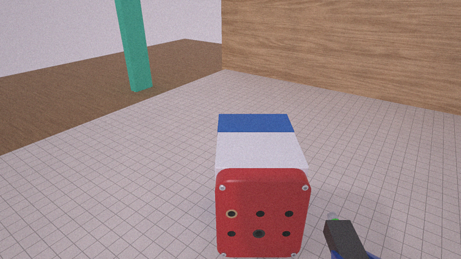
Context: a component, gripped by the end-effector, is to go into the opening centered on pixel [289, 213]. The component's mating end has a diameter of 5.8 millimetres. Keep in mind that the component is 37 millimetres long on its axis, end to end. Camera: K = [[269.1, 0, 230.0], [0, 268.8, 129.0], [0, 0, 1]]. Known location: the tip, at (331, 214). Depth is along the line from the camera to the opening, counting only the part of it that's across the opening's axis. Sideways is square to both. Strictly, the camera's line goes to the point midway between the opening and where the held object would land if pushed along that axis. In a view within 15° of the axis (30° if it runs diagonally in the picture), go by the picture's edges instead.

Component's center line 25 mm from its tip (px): (347, 251)
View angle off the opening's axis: 47.0 degrees
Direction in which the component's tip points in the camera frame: [0.00, -0.48, 0.87]
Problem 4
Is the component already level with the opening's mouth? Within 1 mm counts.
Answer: No
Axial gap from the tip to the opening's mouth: 29 mm
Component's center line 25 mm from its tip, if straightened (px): (347, 251)
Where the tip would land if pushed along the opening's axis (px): (317, 183)
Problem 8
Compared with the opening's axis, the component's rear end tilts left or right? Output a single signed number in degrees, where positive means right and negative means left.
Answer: -0.1
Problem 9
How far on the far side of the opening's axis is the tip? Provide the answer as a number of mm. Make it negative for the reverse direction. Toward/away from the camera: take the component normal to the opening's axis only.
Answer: -21
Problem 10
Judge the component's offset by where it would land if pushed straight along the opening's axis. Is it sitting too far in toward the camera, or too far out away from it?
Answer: Too far in toward the camera
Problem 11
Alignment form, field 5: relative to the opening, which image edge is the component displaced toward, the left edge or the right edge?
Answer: Right edge
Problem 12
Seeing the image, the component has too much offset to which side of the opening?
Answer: The right
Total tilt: 0.6 degrees
